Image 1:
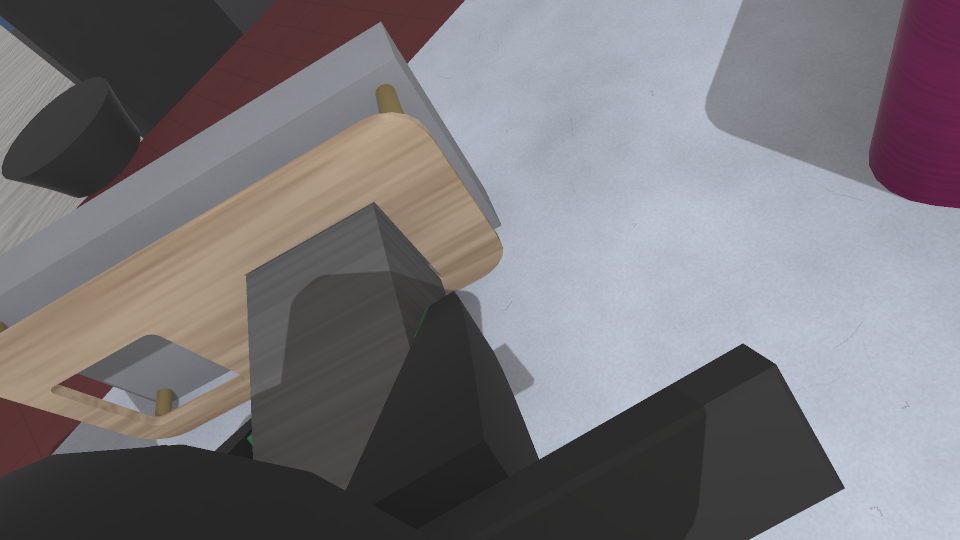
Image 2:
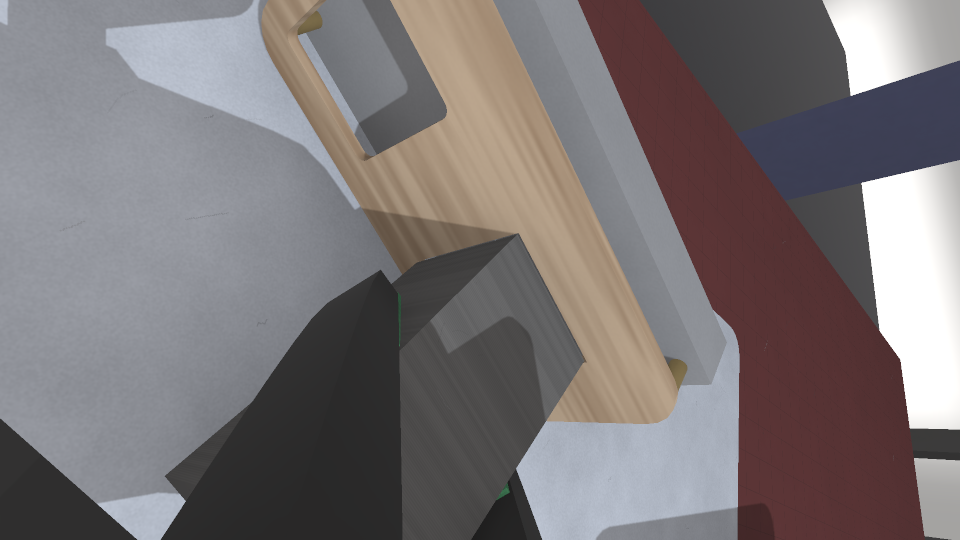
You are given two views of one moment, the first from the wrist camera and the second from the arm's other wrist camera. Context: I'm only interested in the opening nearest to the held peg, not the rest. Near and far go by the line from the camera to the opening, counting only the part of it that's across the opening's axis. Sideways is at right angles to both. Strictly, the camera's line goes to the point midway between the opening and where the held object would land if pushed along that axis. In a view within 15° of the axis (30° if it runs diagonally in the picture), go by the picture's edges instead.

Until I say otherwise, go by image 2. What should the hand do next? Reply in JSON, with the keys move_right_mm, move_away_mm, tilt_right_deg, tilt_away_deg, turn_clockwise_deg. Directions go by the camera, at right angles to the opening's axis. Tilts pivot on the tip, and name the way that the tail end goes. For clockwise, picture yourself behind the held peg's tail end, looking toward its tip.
{"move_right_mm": 0.2, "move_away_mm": 0.1, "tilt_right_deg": 0, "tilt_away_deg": 0, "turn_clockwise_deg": 0}
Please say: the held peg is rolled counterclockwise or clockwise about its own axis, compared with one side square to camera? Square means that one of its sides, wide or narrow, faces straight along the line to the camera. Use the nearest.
clockwise
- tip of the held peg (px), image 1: (351, 277)
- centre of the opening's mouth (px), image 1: (351, 276)
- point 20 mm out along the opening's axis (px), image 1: (363, 334)
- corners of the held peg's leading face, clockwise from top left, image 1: (246, 275), (372, 204), (441, 279), (333, 335)
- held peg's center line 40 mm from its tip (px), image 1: (375, 403)
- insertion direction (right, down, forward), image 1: [-0.29, -0.73, 0.62]
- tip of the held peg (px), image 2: (496, 309)
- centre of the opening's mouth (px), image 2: (496, 309)
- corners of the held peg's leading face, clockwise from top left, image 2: (416, 262), (517, 234), (584, 360), (479, 367)
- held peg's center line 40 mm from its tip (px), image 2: (406, 409)
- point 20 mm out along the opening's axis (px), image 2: (456, 354)
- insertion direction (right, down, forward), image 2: [0.53, -0.52, 0.67]
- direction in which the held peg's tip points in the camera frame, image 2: [0.53, -0.52, 0.67]
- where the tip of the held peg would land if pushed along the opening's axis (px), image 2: (496, 308)
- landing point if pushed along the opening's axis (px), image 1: (351, 277)
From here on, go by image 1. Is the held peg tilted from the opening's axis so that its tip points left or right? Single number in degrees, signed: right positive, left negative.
0
